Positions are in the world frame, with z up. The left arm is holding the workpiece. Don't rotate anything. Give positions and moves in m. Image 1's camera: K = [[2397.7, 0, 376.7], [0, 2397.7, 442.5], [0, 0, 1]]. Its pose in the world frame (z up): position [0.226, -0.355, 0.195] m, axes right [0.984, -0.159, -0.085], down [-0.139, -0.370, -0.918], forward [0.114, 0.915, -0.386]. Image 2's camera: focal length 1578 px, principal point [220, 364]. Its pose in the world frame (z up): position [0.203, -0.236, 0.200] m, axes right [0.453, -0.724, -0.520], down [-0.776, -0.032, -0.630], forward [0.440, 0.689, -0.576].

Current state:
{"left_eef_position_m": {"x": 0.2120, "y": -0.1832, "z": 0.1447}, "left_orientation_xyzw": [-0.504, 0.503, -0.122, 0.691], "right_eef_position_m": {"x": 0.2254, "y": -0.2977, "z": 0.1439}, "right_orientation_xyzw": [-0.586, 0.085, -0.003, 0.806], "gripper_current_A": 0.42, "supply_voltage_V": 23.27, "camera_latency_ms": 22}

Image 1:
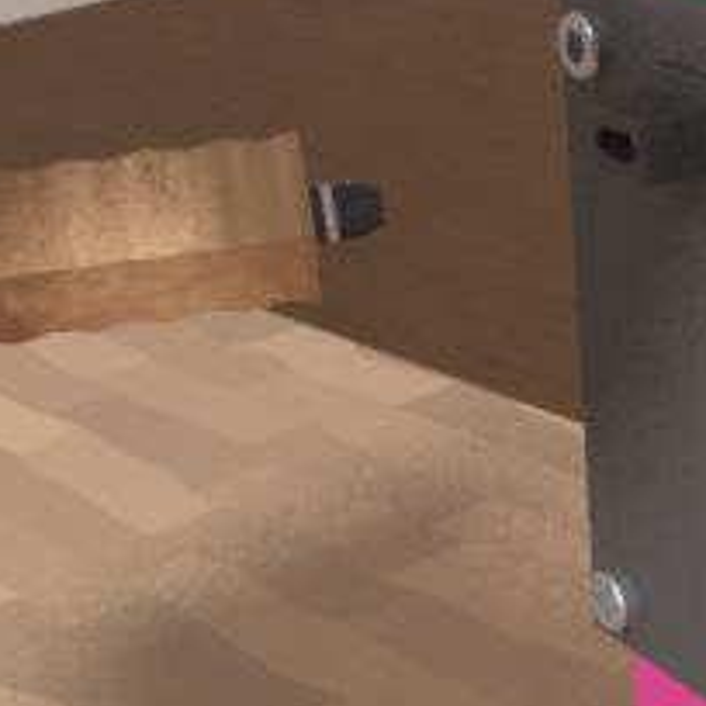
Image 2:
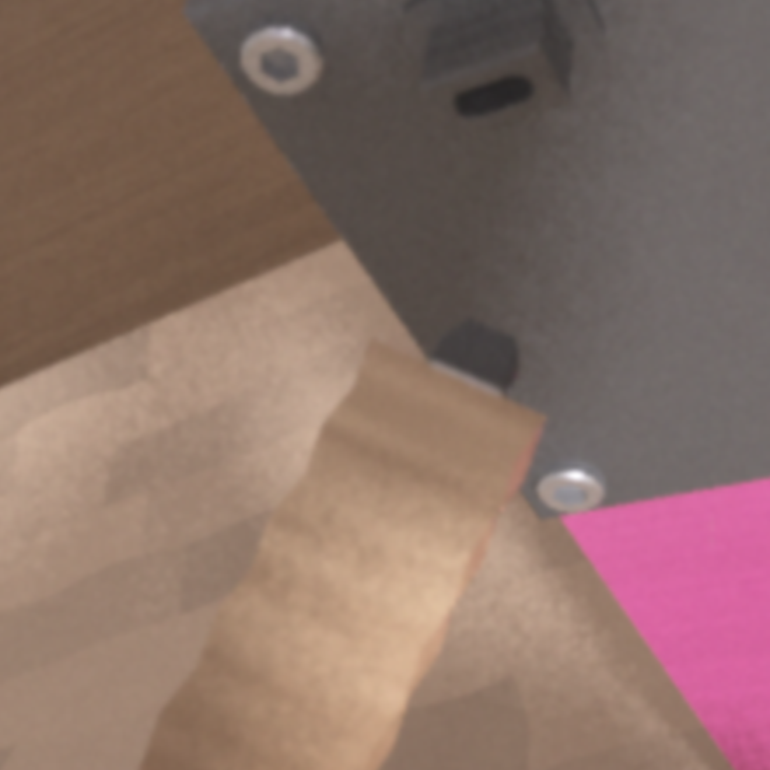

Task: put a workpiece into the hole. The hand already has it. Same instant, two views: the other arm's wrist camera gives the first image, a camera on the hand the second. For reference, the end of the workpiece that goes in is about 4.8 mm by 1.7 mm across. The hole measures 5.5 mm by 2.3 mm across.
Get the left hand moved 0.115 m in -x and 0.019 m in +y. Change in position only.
{"x": -0.1150, "y": 0.0190, "z": 0.0000}
